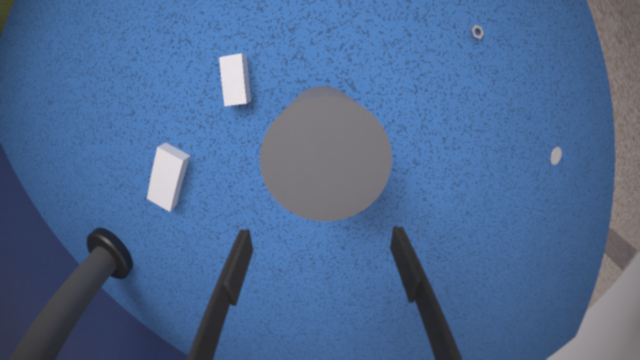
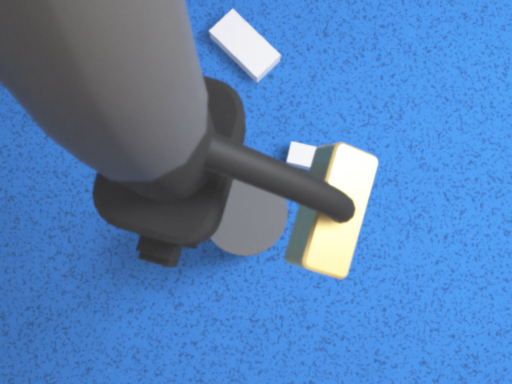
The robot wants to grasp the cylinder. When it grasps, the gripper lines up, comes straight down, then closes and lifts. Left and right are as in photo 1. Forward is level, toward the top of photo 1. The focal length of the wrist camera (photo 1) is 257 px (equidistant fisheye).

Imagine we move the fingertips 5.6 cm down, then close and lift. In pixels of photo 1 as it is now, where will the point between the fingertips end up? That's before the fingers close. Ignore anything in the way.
(321, 189)

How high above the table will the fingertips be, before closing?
7.9 cm

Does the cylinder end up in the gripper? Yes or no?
No
